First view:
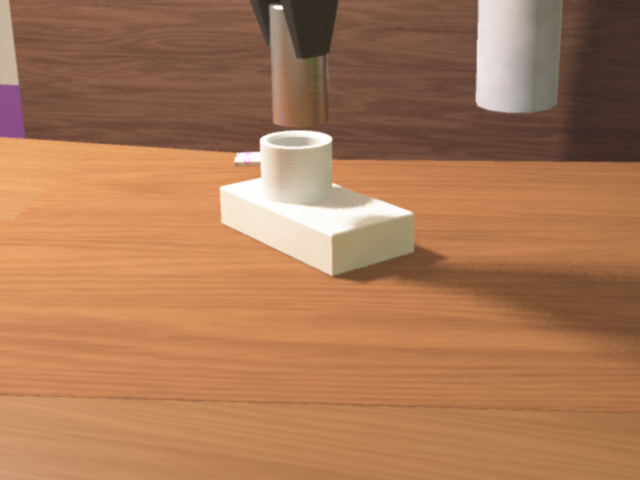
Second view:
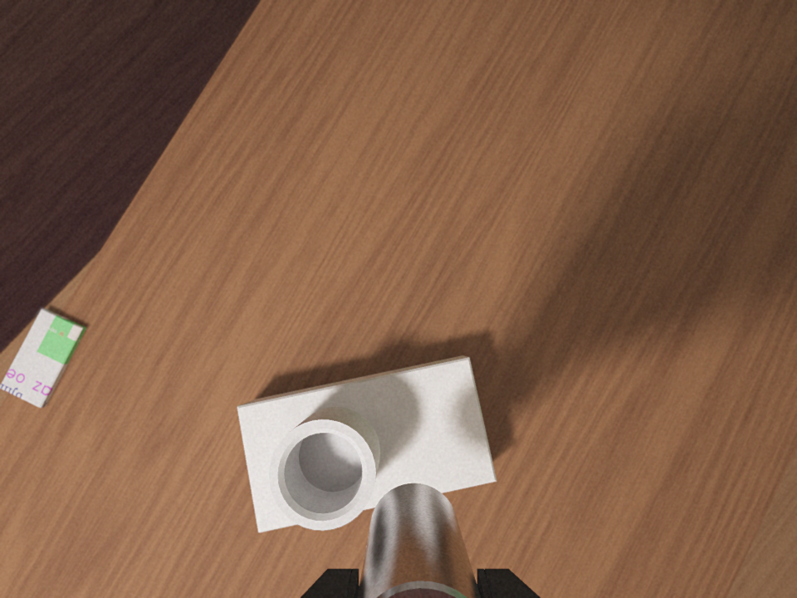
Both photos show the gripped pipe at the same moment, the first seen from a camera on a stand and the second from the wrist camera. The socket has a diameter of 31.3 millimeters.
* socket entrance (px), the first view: (296, 139)
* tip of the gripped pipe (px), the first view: (300, 120)
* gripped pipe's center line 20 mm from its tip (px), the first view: (300, 84)
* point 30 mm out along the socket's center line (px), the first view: (294, 88)
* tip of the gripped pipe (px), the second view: (414, 528)
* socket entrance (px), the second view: (322, 474)
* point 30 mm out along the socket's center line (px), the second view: (305, 502)
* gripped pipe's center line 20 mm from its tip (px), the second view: (415, 557)
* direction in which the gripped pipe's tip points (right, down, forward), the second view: [0.00, 0.09, 1.00]
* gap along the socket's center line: 19.8 mm
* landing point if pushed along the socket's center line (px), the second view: (412, 506)
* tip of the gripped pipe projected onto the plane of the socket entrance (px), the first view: (301, 156)
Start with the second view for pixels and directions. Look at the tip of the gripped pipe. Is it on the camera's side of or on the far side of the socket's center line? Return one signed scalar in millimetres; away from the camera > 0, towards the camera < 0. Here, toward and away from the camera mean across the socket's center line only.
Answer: +3.7
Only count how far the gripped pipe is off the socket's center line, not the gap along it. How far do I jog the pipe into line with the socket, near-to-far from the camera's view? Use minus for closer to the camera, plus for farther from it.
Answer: -3.7 mm
